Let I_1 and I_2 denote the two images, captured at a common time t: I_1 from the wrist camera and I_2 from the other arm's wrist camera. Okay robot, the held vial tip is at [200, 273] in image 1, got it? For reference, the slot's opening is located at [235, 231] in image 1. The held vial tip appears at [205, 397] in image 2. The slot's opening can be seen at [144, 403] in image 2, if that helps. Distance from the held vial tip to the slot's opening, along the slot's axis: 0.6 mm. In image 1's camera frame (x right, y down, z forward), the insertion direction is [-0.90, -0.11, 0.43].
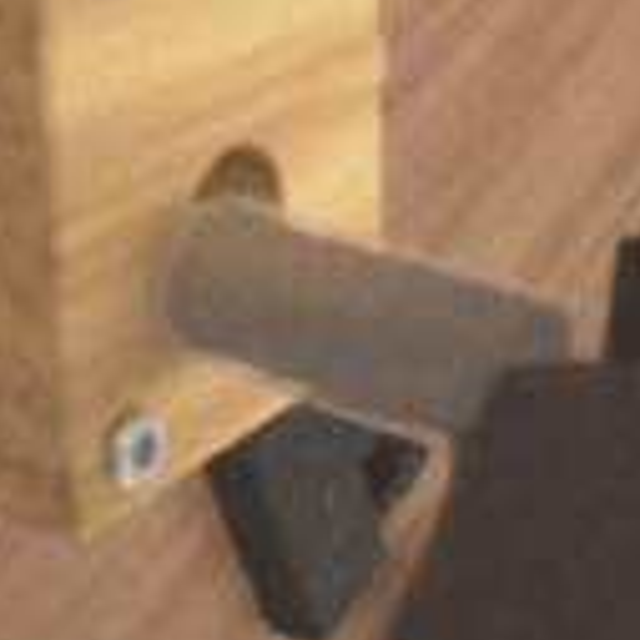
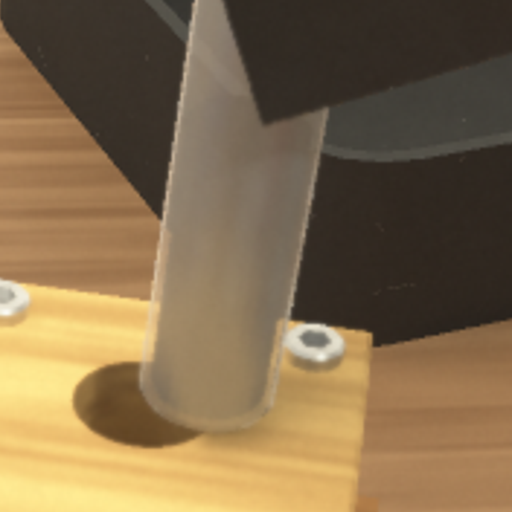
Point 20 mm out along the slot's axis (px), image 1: [469, 280]
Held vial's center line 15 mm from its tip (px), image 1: [372, 330]
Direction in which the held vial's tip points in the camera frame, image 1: [-0.88, -0.20, 0.43]
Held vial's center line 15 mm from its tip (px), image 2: [228, 255]
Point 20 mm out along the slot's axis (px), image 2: [163, 218]
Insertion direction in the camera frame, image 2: [-0.07, 0.75, 0.66]
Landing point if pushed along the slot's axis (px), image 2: [204, 403]
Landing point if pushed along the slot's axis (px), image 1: [193, 271]

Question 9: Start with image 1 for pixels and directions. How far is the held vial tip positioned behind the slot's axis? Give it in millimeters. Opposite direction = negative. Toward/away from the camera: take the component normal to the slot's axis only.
-4

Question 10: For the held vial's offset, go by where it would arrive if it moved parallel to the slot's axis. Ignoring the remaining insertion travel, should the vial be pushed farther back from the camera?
Yes.

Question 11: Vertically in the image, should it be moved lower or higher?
Higher

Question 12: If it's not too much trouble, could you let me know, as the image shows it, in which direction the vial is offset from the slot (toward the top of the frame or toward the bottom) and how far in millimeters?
Toward the bottom of the frame, 4 mm

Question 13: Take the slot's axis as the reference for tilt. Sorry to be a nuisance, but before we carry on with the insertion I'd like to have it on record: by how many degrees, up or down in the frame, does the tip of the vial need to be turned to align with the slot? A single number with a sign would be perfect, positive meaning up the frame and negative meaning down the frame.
-5°

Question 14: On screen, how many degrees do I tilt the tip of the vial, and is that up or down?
5°, down

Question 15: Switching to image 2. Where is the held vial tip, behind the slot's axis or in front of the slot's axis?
Behind

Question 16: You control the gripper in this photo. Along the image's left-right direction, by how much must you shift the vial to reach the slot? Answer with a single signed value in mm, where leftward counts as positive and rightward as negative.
+5 mm

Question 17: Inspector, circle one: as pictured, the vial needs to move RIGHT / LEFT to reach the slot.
Left
